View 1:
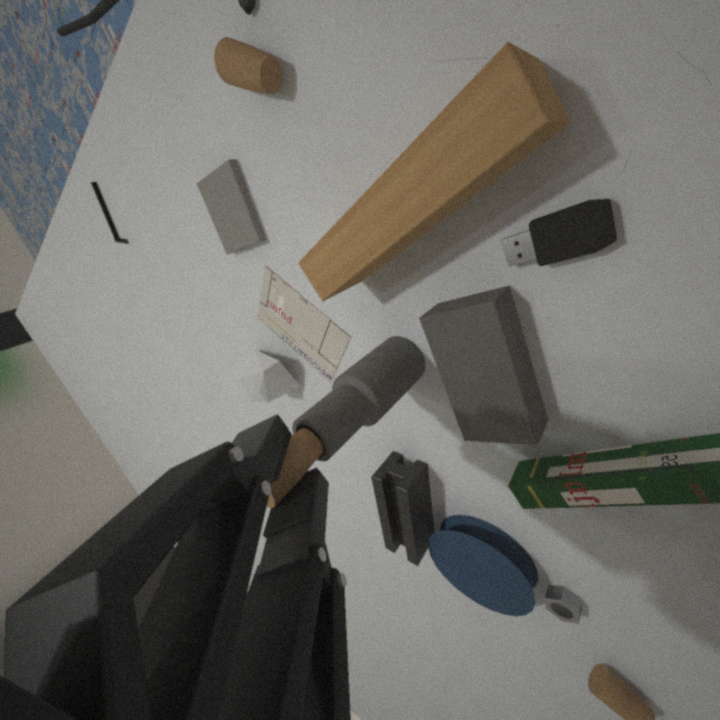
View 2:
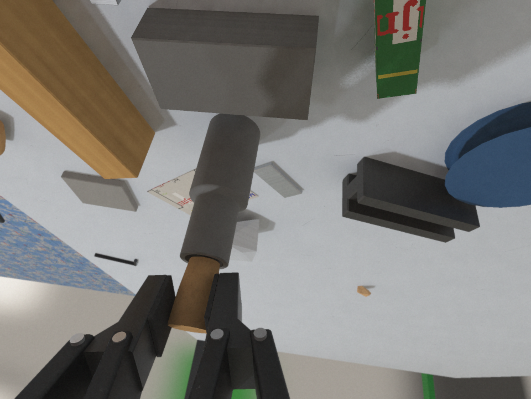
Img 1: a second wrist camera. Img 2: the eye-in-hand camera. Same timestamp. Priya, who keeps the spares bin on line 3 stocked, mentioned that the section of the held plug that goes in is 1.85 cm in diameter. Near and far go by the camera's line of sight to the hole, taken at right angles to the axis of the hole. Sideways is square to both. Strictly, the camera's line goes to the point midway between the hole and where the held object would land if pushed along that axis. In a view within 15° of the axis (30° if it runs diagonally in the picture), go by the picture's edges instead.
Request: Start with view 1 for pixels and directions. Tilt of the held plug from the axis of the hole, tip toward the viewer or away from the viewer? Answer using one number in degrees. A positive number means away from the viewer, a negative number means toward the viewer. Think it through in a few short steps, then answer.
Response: If it were straight, the held plug would be seen about 62° from end-on
It's seen about 62° from end-on
Its back end leans 62 - 62 = 0°
=> 0
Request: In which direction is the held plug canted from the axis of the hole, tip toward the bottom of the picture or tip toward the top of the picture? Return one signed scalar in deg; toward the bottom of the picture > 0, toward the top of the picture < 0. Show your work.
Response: Tip at (310, 441)
10 mm back along its center line: (295, 455)
If it were straight, that would be at (295, 455)
The difference has a component of 0.0 px toward the top of the picture
At about 2.23 px/mm, that's 0.0 / 2.23 = 0.0 mm
Its back end leans asin(0.0 / 10) = 0° that way
=> 0
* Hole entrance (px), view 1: (310, 441)
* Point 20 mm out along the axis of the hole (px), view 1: (278, 469)
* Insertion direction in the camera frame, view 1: [0.59, -0.45, 0.67]
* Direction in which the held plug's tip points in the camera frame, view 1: [0.59, -0.45, 0.67]
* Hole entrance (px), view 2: (204, 261)
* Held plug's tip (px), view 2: (204, 261)
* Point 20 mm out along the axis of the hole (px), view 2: (194, 302)
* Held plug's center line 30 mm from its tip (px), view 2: (189, 325)
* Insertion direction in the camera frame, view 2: [0.13, -0.86, 0.49]
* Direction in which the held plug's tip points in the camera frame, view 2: [0.13, -0.86, 0.49]
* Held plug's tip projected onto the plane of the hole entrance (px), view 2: (204, 261)
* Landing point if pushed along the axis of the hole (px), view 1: (310, 441)
